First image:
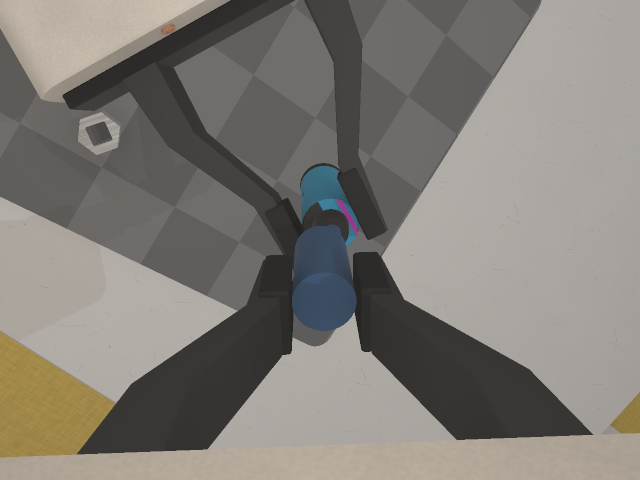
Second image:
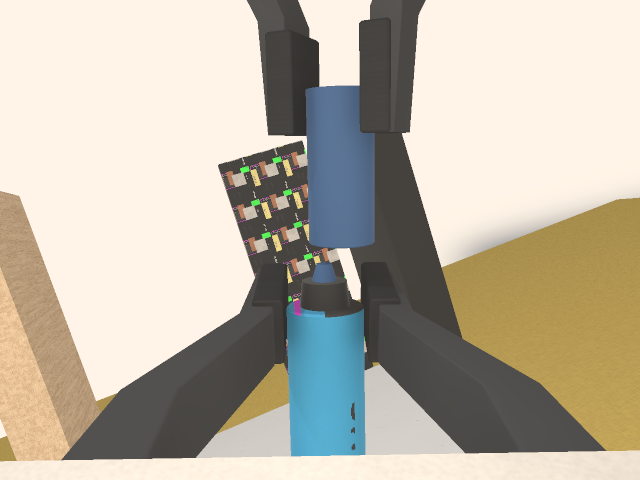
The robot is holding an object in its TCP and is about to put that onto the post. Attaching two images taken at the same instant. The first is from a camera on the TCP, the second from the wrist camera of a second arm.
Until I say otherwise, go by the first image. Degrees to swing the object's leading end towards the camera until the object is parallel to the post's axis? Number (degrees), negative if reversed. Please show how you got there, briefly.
If it were straight, the object would be seen about 23° from end-on
It's seen about 21° from end-on
Its rear end leans 23 - 21 = 2° closer to the camera, so its leading end points farther from the camera
Final answer: 2

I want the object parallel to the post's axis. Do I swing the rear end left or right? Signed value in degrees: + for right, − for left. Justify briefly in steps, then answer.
Leading end at (320, 250)
30 mm back along its center line: (323, 285)
If it were straight, that would be at (325, 288)
The difference has a component of 1.6 px left
At about 3.29 px/mm, that's 1.6 / 3.29 = 0.5 mm
Its rear end leans asin(0.5 / 30) = 1° that way, so its leading end points right
Final answer: 1

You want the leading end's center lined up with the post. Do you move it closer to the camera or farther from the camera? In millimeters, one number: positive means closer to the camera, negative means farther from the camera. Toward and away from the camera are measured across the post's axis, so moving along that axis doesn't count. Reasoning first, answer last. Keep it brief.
The first image: leading end at (320, 250), post at (332, 238)
The second image: leading end at (341, 242), post at (324, 263)
Let g be the gap along the axis, d the offset away from the first image's camera, and s the offset to the right in the first image
s ≈ -4.9 mm
In the first image it looks 3.4 mm out along the axis: 0.38 g + 0.93 d + 0.03 s = 3.4
In the second image it looks 5.8 mm out along the axis: 0.98 g + 0.17 d + 0.05 s = 5.8
Solving: g = 5.9 mm, d = 1.4 mm
Final answer: 1.4
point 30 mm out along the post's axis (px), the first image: (339, 273)
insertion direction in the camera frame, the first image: [-0.04, -0.37, 0.93]
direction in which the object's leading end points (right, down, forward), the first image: [-0.02, -0.34, 0.94]
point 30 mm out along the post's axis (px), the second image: (321, 156)
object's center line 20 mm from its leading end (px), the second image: (340, 170)
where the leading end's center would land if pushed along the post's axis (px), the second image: (342, 263)
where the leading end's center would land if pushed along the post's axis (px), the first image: (319, 243)
